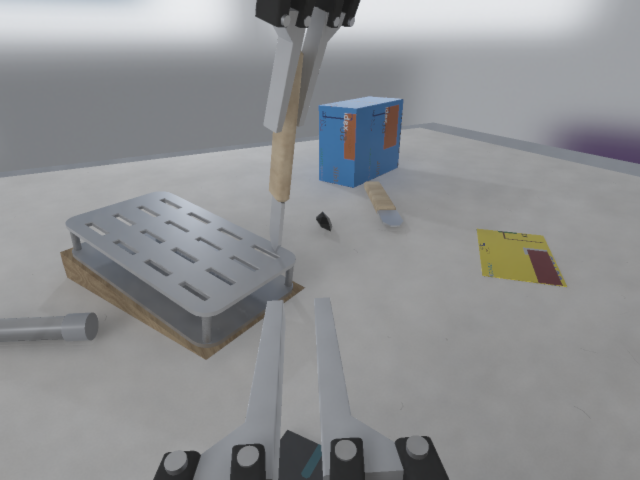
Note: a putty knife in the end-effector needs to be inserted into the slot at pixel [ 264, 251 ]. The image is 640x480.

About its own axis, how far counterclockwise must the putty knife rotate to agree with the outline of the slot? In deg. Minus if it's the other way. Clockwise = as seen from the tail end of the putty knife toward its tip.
32
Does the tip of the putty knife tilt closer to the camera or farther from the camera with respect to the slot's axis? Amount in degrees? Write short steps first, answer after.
Tip at (274, 248)
50 mm back along its center line: (280, 177)
If it were straight, that would be at (278, 178)
The difference has a component of 1.3 px farther from the camera
At about 0.62 px/mm, that's 1.3 / 0.62 = 2.1 mm
Its tail end leans asin(2.1 / 50) = 2° that way, so its tip points closer to the camera
=> closer, 2 degrees
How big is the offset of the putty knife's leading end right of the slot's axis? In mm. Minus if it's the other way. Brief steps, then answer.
Tip at (274, 248), slot at (264, 251)
Gap along the axis ≈ 0.3 mm
Pushed straight in, it lands at (274, 249)
Its miss has a component of 9.1 px right
Scale that way ≈ 1.53 px/mm
Offset = 9.1 / 1.53 = 5.9 mm
=> 5.9
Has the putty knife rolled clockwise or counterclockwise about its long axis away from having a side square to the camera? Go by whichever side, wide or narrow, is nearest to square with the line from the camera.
counterclockwise
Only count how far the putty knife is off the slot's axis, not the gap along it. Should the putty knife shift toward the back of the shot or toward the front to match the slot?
Toward the front
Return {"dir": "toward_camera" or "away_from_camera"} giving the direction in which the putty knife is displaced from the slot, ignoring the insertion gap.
{"dir": "away_from_camera"}
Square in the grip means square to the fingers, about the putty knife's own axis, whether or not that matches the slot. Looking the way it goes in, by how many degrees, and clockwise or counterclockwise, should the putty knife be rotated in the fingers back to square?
It should be rotated 32° counterclockwise back to square.
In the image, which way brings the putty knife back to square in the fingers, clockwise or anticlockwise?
anticlockwise
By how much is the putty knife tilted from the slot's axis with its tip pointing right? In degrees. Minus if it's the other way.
-1
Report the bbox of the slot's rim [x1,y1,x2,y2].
[250, 244, 279, 259]
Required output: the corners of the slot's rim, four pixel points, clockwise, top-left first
(250, 246), (255, 244), (279, 256), (274, 259)
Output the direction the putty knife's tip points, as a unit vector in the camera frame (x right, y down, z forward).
[-0.12, 0.88, 0.46]
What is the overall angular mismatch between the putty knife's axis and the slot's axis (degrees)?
3 degrees
